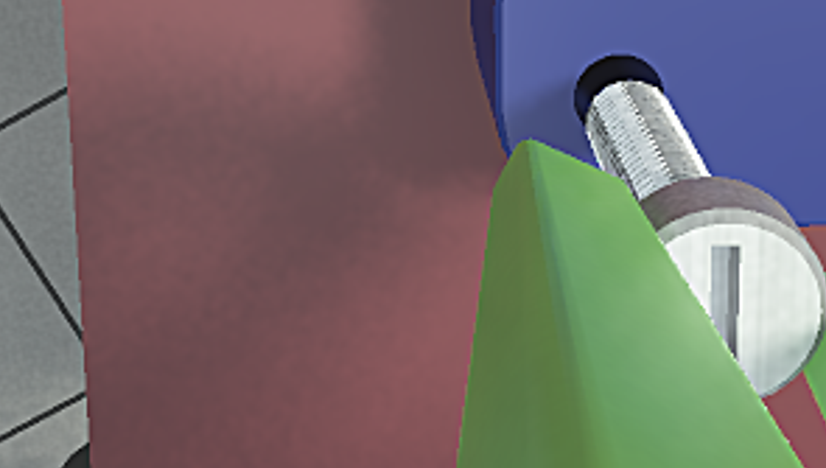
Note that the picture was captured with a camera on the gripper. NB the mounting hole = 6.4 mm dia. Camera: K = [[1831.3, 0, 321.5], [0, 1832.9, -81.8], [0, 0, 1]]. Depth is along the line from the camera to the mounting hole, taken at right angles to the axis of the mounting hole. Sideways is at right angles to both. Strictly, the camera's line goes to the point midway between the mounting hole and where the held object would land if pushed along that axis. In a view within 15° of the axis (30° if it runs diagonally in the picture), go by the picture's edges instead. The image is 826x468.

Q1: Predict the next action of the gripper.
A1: It's lined up and straight, so slide it straight in.
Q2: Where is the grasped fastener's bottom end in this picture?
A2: (627,119)
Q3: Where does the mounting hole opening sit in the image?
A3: (618,97)
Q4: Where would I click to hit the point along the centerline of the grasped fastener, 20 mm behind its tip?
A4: (685,235)
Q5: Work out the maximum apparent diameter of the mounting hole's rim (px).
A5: 91
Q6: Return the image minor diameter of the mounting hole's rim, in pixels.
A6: 85
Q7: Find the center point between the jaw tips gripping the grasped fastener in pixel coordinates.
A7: (701,248)
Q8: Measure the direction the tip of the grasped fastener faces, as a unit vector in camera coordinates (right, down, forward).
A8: [0.00, -0.23, 0.97]
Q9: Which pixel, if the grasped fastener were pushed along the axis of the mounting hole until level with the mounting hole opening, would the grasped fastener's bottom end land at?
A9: (617,99)
